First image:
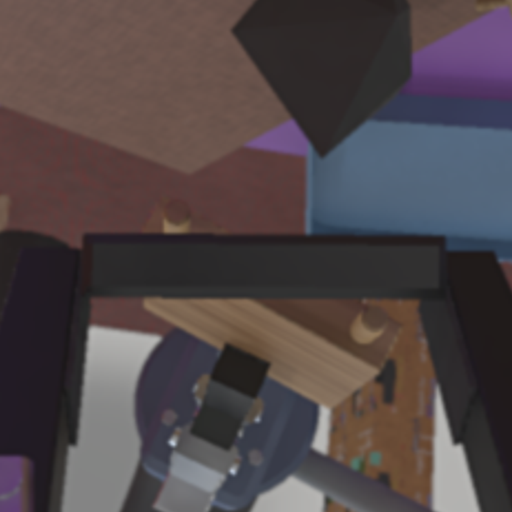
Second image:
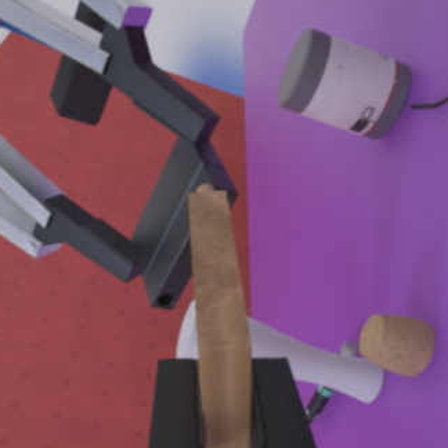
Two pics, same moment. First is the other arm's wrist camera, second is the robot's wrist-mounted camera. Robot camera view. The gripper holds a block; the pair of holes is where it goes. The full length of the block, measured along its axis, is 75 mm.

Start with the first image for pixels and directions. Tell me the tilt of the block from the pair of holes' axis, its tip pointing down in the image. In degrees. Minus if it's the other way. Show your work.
Tip at (275, 264)
50 mm back along its center line: (253, 321)
If it were straight, that would be at (252, 270)
The difference has a component of 50.1 px down in the image
At about 4.41 px/mm, that's 50.1 / 4.41 = 11.4 mm
Its tail end leans asin(11.4 / 50) = 13° that way, so its tip points up in the image
=> -13
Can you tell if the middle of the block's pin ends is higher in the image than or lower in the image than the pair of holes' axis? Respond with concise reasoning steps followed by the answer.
Tip at (275, 264), pair of holes at (245, 272)
Gap along the axis ≈ 4.7 mm
Pushed straight in, it lands at (277, 263)
Its miss has a component of 9.8 px up in the image
Scale that way ≈ 5.8 px/mm
Offset = 9.8 / 5.8 = 1.7 mm
=> higher
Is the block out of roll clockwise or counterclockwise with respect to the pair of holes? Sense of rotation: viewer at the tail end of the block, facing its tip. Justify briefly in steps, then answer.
Across its tip, its midline runs from (165, 205) to (387, 324)
Matched to the pair of holes, that would run from (149, 263) to (399, 264)
So it's rolled about 29° counterclockwise
=> counterclockwise
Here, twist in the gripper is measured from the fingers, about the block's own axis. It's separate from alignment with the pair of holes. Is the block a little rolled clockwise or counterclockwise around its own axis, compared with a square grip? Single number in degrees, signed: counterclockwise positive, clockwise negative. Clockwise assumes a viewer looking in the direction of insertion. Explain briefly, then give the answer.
Across its tip, its midline runs from (165, 205) to (387, 324)
Square in the fingers, that would run from (161, 213) to (391, 316)
So it's rolled about 4° counterclockwise
=> 4
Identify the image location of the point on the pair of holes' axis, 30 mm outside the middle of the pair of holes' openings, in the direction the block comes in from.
(234, 276)
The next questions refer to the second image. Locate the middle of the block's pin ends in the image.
(208, 250)
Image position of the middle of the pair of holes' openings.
(192, 254)
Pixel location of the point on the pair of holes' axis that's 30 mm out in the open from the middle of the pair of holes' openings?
(217, 318)
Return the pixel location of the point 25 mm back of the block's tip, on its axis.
(213, 299)
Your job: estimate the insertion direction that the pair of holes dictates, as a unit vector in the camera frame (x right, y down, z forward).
[-0.24, -0.69, 0.68]
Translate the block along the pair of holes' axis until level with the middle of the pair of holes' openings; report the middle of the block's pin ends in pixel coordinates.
(204, 241)
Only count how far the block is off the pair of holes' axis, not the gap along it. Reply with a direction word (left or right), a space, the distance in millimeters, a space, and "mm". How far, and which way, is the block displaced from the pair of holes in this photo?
right 5.2 mm
